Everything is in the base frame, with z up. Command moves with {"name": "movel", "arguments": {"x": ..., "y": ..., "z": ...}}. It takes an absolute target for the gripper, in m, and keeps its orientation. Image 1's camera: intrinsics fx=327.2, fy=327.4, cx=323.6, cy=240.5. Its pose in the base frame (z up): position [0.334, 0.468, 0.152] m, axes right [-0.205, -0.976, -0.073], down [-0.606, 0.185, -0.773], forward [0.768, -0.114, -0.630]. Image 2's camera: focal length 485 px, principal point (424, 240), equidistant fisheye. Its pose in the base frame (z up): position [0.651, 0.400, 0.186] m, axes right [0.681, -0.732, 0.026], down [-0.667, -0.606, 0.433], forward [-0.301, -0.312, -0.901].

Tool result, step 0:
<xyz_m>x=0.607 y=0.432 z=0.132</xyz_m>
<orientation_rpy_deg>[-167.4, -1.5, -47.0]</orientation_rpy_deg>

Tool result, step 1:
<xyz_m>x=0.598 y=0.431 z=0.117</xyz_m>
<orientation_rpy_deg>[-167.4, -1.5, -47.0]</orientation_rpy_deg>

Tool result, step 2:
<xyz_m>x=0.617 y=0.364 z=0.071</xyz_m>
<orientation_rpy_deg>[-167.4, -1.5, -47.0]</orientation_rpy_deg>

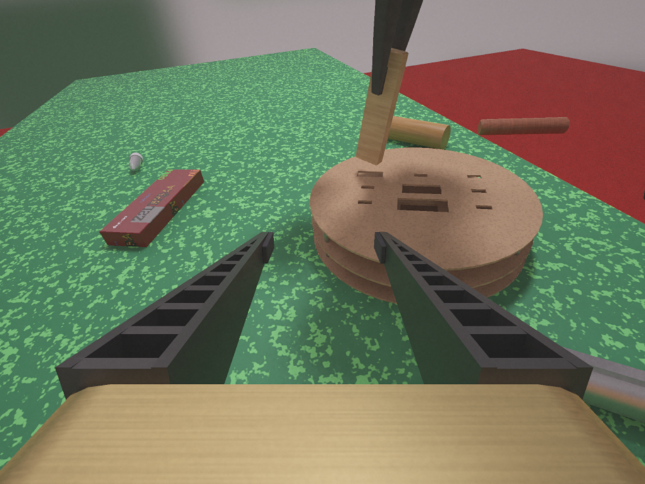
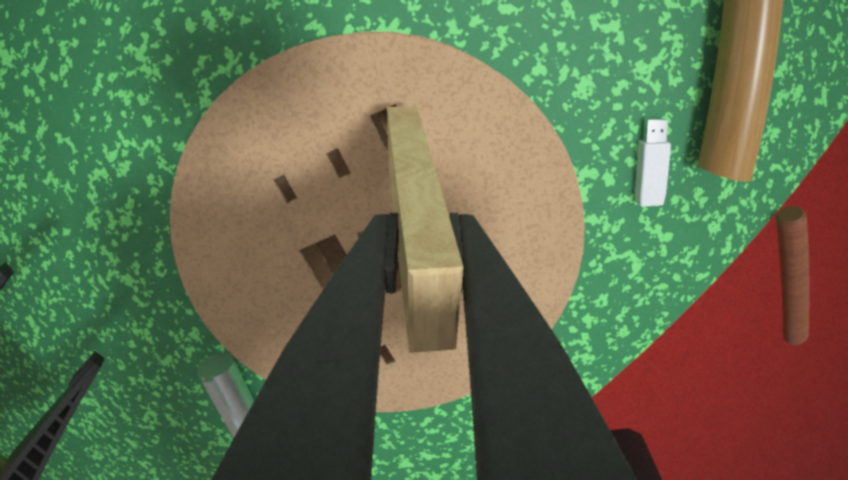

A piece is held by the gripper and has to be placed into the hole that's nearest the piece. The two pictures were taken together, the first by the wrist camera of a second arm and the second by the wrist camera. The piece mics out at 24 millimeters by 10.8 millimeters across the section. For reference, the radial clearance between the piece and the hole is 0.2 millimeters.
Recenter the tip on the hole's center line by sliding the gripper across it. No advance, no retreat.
{"name": "movel", "arguments": {"x": 0.612, "y": 0.364, "z": 0.071}}
